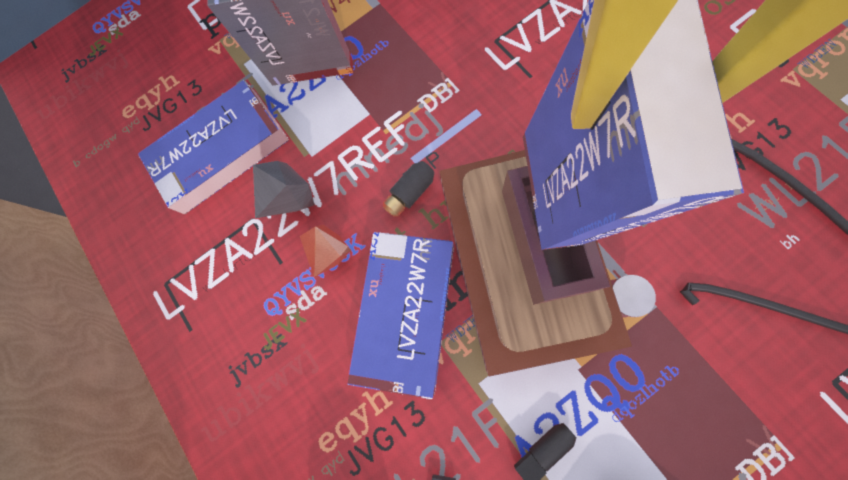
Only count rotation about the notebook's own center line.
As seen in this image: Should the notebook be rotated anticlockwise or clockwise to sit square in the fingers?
Clockwise
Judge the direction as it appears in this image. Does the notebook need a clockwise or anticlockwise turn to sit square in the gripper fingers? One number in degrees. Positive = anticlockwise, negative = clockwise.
-7
